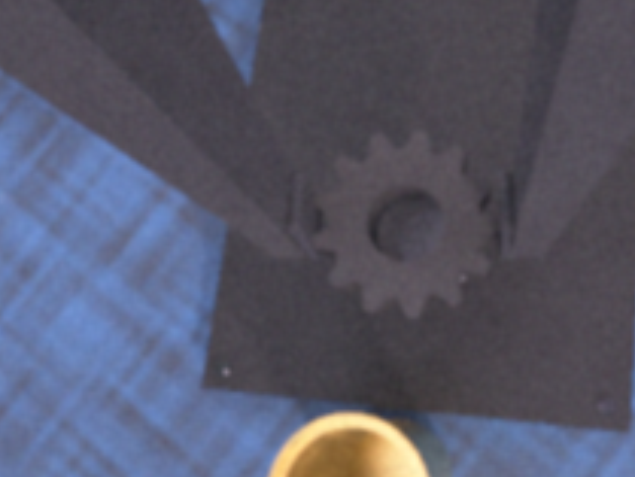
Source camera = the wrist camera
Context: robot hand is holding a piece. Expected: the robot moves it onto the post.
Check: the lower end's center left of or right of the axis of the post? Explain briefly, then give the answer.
Lower end at [412, 233], post at [430, 241]
Gap along the axis ≈ 6.7 mm
Pushed straight on, it lands at [418, 240]
Its miss has a component of 11.8 px left
Scale that way ≈ 4.48 px/mm
Offset = 11.8 / 4.48 = 2.6 mm
Answer: left

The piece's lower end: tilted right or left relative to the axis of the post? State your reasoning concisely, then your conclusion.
Lower end at [412, 233]
10 mm back along its center line: [408, 227]
If it were straight, that would be at [401, 222]
The difference has a component of 6.6 px right
At about 4.98 px/mm, that's 6.6 / 4.98 = 1.3 mm
Its upper end leans asin(1.3 / 10) = 7° that way, so its lower end points left
Answer: left
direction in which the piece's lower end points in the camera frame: [0.00, 0.08, 1.00]
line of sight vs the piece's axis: 8°
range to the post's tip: 15.7 cm
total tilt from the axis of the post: 10°
